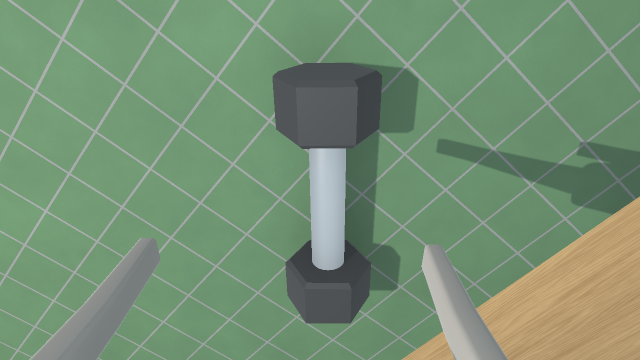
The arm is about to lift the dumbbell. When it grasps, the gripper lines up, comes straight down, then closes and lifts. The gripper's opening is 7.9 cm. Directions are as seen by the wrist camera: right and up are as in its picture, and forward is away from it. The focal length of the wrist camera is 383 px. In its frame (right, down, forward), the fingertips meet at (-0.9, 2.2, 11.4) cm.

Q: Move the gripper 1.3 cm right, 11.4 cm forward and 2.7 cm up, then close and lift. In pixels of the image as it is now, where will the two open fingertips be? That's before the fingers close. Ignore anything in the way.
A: (260, 169) and (393, 172)

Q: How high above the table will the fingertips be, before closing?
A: 5.1 cm

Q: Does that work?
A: No

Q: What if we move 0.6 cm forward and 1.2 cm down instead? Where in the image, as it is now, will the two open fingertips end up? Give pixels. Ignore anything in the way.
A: (167, 283) and (417, 290)

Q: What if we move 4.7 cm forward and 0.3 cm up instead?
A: (205, 222) and (393, 226)

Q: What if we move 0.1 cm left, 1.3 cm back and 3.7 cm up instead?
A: (135, 118) and (433, 124)
